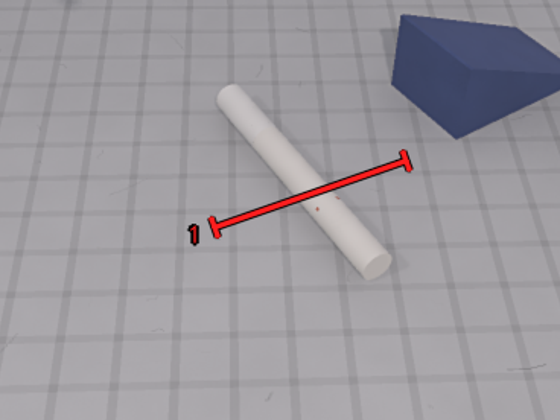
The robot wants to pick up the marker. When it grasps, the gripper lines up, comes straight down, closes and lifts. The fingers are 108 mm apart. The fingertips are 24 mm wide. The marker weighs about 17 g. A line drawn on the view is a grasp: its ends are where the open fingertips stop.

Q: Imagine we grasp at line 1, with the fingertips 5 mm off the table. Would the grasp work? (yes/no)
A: yes
